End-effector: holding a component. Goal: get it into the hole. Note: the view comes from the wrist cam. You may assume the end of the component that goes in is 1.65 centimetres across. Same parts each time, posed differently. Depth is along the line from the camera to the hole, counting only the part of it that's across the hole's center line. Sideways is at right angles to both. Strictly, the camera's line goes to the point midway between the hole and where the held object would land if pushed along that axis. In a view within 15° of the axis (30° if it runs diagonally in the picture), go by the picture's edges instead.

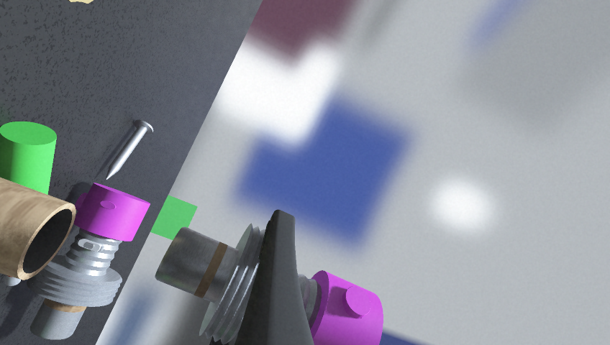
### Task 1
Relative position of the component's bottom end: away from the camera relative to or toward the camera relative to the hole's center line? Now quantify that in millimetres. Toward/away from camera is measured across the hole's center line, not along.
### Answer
7.7 mm away

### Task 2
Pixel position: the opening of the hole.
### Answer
(49, 240)

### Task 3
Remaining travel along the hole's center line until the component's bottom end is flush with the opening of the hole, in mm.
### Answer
26.5 mm

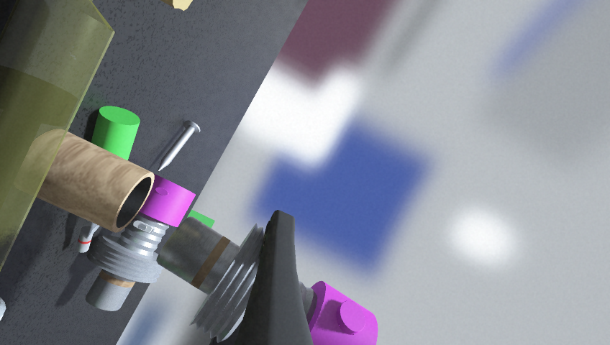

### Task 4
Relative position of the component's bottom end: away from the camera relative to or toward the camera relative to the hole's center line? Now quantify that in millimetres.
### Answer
2.3 mm away

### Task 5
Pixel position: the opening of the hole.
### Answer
(134, 201)

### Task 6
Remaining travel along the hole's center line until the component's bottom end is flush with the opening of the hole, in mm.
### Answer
14.8 mm

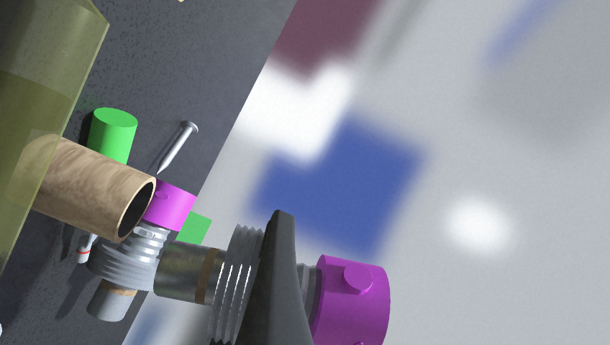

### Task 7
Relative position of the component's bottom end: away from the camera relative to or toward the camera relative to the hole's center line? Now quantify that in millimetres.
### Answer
11.5 mm away

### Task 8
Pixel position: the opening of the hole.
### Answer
(136, 209)

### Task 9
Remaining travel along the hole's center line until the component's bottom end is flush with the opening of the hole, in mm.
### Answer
12.7 mm

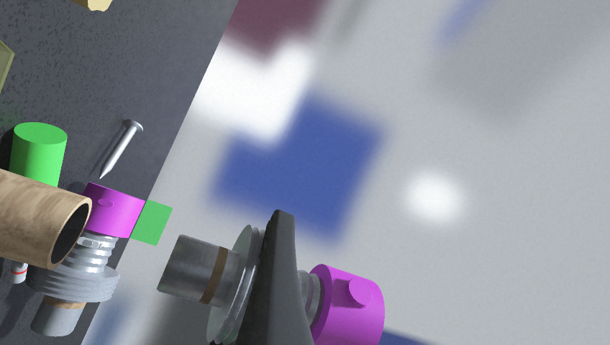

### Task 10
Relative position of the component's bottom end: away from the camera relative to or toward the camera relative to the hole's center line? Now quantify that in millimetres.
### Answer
0.1 mm toward

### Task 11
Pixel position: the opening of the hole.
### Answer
(71, 232)

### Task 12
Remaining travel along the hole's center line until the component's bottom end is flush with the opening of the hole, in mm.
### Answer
25.6 mm

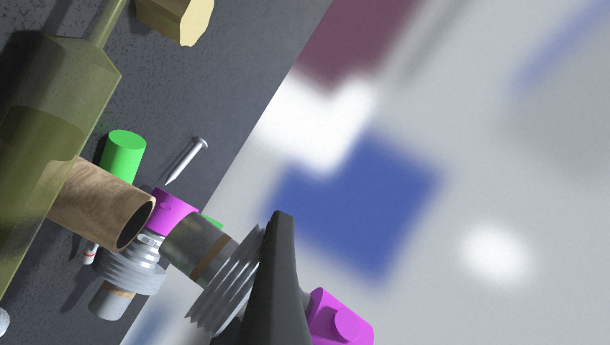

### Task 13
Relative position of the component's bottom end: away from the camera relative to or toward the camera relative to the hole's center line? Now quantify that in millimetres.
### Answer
3.3 mm toward

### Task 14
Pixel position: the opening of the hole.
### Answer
(135, 224)

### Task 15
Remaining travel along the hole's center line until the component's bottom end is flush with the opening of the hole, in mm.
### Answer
12.5 mm

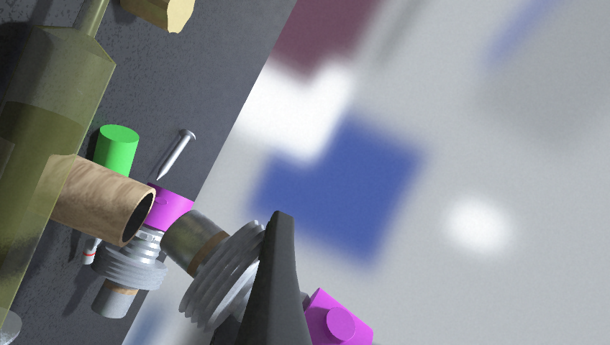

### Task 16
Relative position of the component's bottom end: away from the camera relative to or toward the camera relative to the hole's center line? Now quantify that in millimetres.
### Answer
1.9 mm away

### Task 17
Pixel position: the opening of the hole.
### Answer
(138, 217)

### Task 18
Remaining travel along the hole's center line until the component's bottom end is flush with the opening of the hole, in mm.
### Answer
12.5 mm

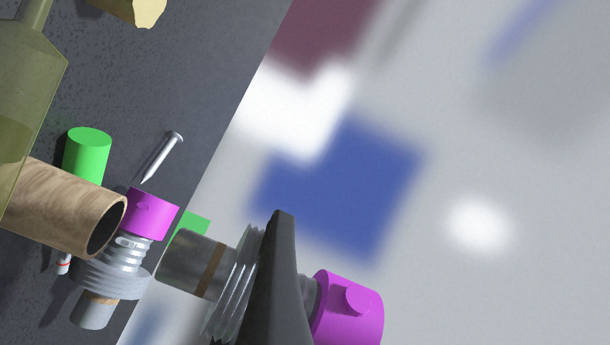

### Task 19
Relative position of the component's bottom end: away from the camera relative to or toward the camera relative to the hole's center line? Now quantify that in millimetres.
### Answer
0.0 mm

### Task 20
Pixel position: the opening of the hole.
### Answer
(106, 227)

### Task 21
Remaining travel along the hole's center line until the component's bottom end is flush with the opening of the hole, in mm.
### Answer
18.7 mm

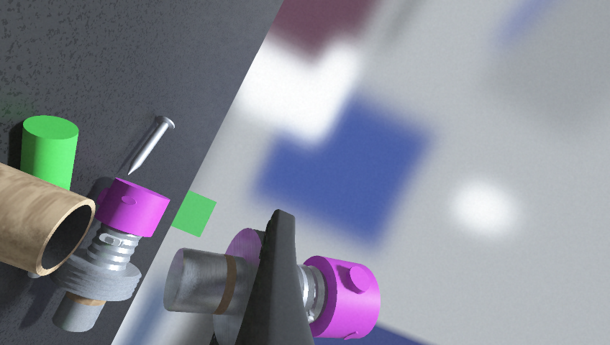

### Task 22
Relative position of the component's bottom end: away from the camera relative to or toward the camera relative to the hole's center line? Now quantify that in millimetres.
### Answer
4.8 mm away

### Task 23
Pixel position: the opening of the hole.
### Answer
(68, 236)

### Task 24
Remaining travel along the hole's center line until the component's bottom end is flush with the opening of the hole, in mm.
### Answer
26.5 mm
